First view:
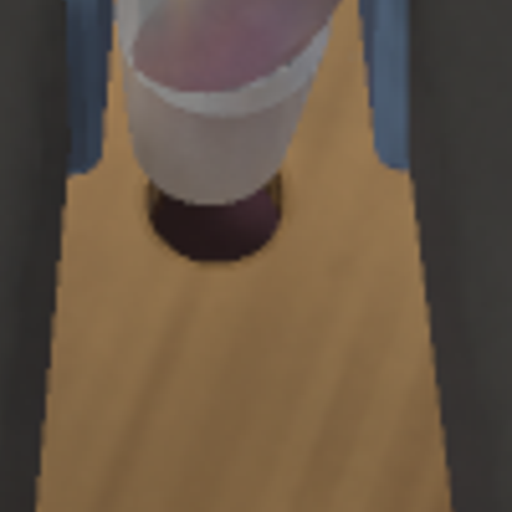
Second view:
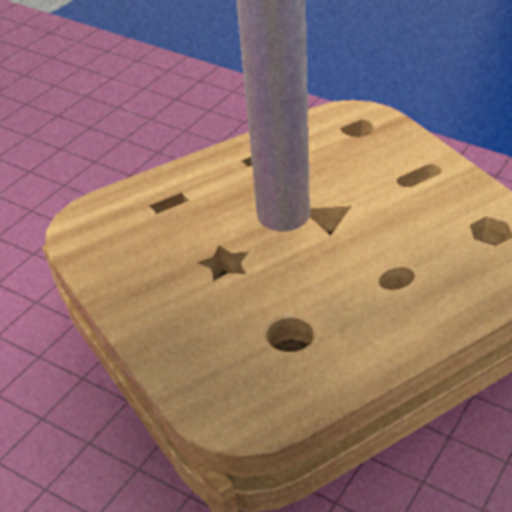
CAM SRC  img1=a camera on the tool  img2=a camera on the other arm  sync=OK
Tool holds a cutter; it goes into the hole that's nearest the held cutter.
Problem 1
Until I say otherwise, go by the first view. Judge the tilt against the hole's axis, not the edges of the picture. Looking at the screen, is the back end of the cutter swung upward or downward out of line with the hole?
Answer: downward

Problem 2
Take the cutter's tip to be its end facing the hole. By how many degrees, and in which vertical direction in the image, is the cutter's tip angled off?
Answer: 2° up

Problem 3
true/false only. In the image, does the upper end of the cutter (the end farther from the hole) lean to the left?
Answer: false
